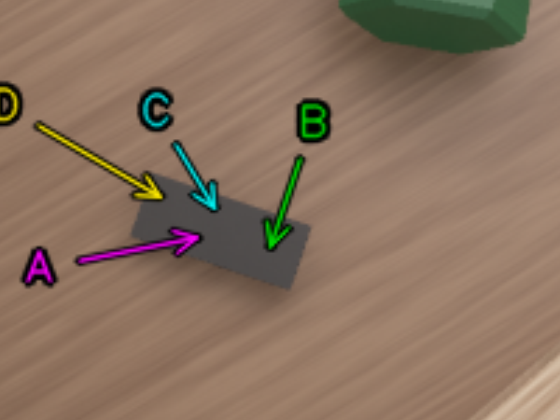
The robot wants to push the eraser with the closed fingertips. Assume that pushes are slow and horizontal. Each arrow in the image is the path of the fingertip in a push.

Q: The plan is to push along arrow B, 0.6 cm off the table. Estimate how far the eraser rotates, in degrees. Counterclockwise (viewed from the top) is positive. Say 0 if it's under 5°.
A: -26
